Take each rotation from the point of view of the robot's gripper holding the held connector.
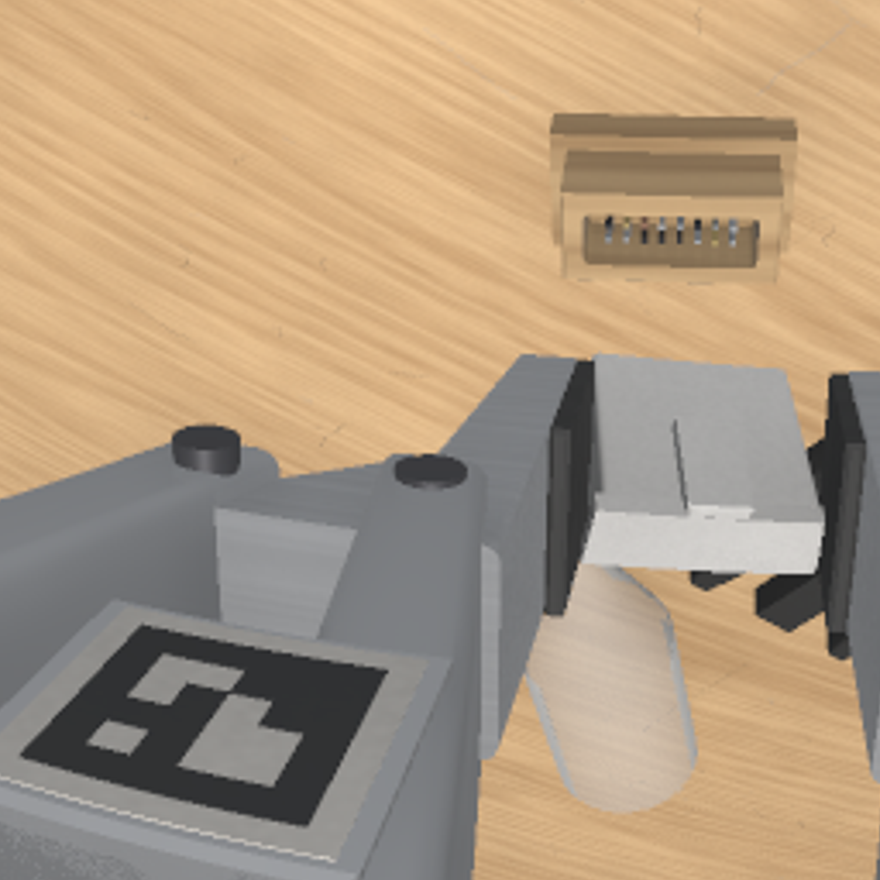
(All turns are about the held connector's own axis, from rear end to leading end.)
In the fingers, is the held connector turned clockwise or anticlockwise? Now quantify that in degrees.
10.7° clockwise
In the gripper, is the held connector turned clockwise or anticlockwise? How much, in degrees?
10.7° clockwise
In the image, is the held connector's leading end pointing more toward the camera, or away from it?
away
